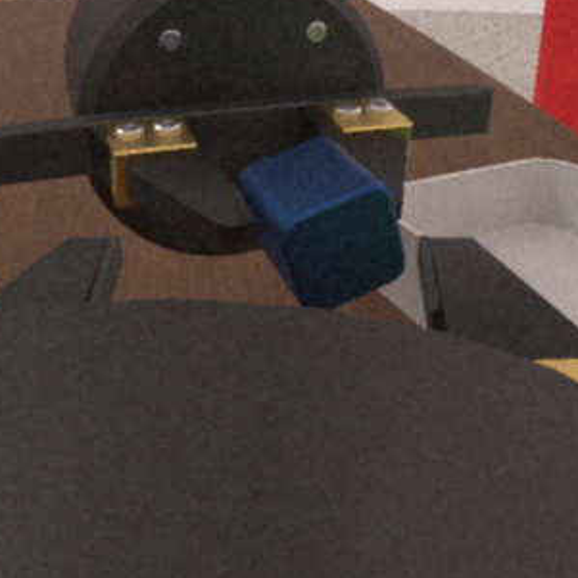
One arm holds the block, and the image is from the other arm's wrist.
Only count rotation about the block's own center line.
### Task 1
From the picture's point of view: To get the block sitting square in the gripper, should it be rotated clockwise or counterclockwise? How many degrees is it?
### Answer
clockwise, 18°
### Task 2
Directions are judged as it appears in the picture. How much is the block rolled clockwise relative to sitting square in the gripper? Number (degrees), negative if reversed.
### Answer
-18
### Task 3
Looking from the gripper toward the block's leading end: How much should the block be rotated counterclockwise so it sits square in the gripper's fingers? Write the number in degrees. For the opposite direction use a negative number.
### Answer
18
